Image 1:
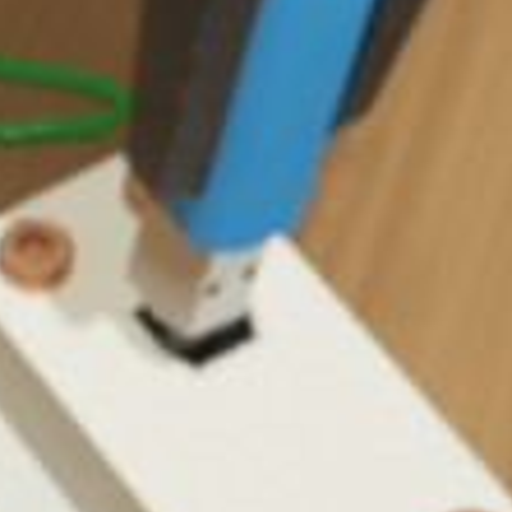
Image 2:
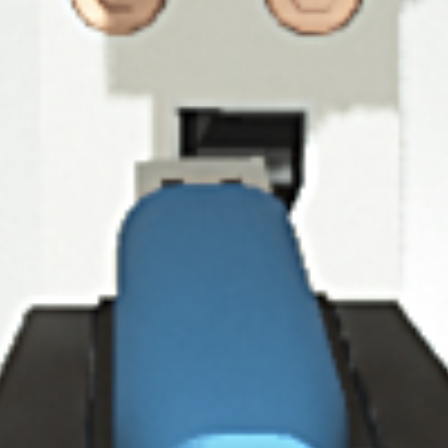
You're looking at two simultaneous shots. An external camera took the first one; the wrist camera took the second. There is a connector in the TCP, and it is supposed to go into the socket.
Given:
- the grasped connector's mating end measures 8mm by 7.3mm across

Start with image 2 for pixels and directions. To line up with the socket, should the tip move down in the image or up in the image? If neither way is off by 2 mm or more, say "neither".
neither
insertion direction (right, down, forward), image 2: [0.09, -0.08, 0.99]
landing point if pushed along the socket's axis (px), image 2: [209, 189]
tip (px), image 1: [191, 293]
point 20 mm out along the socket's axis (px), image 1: [210, 163]

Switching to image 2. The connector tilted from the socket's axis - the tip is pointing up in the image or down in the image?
up

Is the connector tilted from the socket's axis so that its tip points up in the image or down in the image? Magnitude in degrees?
4° up
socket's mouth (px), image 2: [243, 167]
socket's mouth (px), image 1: [199, 321]
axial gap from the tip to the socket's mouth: 7.1 mm
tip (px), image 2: [199, 214]
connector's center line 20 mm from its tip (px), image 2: [213, 325]

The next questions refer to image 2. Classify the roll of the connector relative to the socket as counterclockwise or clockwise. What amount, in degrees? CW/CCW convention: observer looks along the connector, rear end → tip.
0°
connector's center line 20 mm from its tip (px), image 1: [241, 126]

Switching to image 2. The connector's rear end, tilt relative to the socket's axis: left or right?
right

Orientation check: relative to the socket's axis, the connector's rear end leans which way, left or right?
right
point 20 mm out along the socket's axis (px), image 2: [216, 241]
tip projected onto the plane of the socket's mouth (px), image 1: [187, 346]

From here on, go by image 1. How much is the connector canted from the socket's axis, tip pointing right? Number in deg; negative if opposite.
-8

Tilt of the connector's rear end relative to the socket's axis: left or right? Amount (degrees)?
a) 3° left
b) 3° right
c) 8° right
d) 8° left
c
